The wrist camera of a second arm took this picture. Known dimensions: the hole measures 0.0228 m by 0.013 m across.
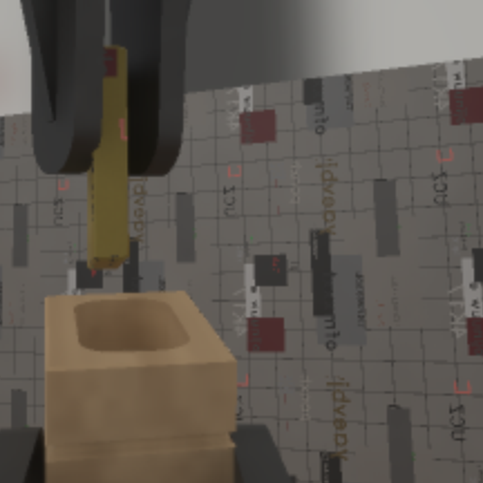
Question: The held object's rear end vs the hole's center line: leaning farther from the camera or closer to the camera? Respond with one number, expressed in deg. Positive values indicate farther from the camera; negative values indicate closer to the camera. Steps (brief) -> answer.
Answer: If it were straight, the held object would be seen about 78° from end-on
It's seen about 96° from end-on
Its rear end leans 96 - 78 = 18° farther from the camera, so its leading end points closer to the camera
Answer: 18
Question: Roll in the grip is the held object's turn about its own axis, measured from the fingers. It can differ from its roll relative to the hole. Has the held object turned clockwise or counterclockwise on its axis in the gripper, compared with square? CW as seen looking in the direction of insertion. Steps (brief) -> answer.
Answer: Across its leading end, its midline runs from (93, 265) to (121, 264)
Square in the fingers, that would run from (94, 264) to (119, 265)
So it's rolled about 24° clockwise
Answer: Clockwise
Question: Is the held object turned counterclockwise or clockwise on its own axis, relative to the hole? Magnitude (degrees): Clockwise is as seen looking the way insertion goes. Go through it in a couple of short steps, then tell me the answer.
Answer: Across its leading end, its midline runs from (93, 265) to (121, 264)
Matched to the hole, that would run from (93, 265) to (121, 264)
So it's rolled about 0°
Answer: 0 degrees
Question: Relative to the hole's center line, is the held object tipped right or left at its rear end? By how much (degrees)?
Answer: 1 degree left
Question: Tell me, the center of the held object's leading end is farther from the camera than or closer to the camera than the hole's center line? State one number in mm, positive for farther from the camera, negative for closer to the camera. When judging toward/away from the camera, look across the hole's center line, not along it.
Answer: 23.3
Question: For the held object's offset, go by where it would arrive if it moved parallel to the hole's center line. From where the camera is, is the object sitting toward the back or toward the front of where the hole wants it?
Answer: back
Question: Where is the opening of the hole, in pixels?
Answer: (128, 322)
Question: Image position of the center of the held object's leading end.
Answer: (107, 265)
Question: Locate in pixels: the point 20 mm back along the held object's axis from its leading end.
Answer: (106, 140)
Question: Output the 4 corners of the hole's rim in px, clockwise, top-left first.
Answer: (72, 301), (165, 297), (196, 348), (80, 354)
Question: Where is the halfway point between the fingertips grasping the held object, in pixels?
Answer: (106, 174)
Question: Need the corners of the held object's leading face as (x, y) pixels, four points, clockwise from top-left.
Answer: (96, 260), (126, 260), (116, 269), (90, 269)
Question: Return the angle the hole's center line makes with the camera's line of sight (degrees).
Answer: 74
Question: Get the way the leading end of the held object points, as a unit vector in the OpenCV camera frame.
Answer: [0.04, 0.97, -0.24]
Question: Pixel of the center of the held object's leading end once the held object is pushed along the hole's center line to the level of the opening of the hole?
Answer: (107, 279)
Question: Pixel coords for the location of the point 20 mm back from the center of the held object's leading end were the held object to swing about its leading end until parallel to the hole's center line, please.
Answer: (107, 136)
